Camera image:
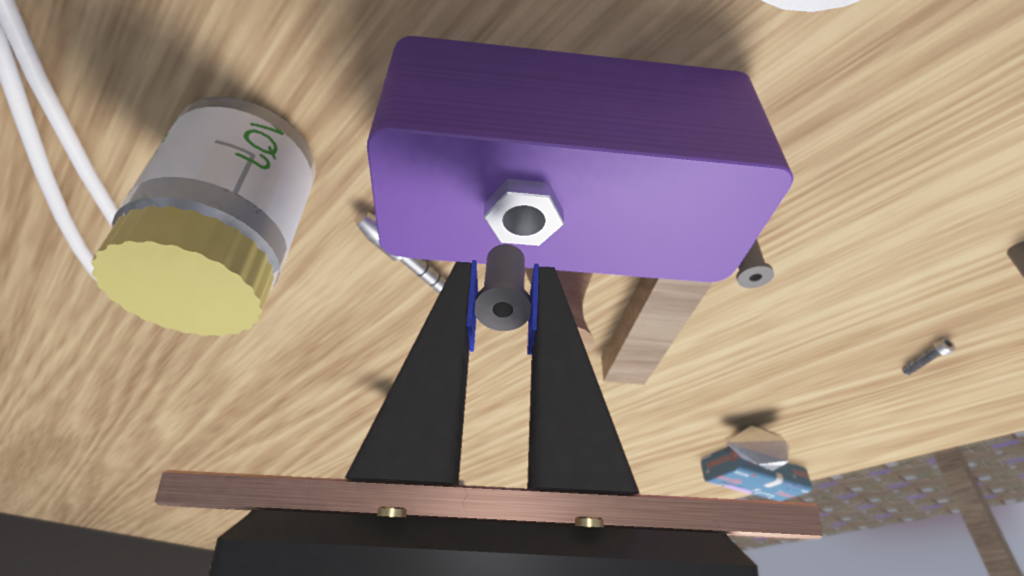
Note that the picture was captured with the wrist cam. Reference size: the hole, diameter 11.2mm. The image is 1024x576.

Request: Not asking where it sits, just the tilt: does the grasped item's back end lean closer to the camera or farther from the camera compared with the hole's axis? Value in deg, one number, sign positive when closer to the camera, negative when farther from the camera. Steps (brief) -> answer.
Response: If it were straight, the grasped item would be seen about 49° from end-on
It's seen about 36° from end-on
Its back end leans 49 - 36 = 13° closer to the camera, so its tip points farther from the camera
Answer: 13

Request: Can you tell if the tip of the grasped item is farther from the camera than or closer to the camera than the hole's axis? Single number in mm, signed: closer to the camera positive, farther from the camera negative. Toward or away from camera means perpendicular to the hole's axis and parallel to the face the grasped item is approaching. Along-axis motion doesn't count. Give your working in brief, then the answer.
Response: Tip at (505, 259), hole at (524, 221)
Gap along the axis ≈ 11.2 mm
Pushed straight in, it lands at (506, 227)
Its miss has a component of 6.4 px farther from the camera
Scale that way ≈ 2.75 px/mm
Offset = 6.4 / 2.75 = 2.3 mm
Answer: -2.3
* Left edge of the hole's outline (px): (502, 220)
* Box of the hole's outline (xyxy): [502, 205, 545, 236]
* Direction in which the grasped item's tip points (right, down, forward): [0.03, -0.62, 0.78]
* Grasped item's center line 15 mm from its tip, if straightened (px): (504, 309)
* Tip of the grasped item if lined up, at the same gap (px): (523, 254)
